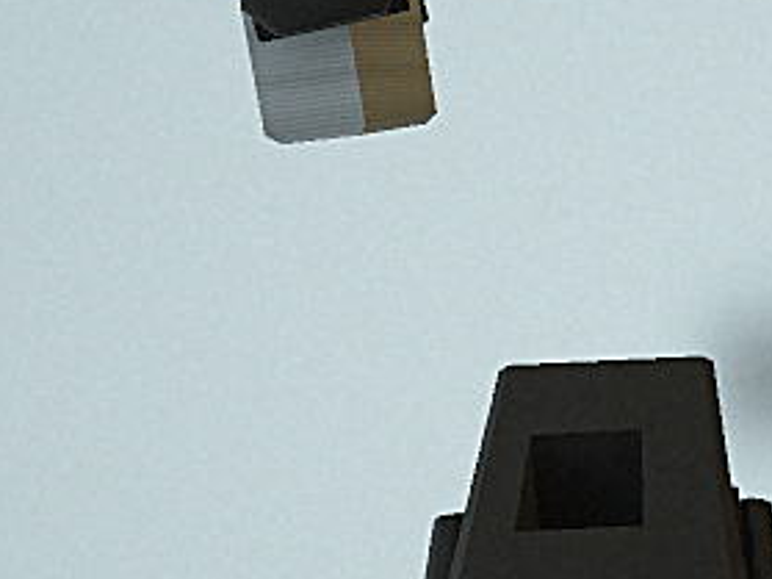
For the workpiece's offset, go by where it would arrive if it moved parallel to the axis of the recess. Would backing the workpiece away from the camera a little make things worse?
Yes

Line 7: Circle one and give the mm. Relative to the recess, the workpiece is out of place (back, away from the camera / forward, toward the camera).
Back, away from the camera, 3.6 mm

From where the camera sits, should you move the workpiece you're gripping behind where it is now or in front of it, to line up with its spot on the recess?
In front

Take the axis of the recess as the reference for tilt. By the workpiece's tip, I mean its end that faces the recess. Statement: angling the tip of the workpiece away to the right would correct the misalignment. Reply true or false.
false

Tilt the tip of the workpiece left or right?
Left

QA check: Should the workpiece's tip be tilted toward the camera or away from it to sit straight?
The tip should be tilted 11° away from the camera.

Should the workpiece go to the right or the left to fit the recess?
It should go to the right.
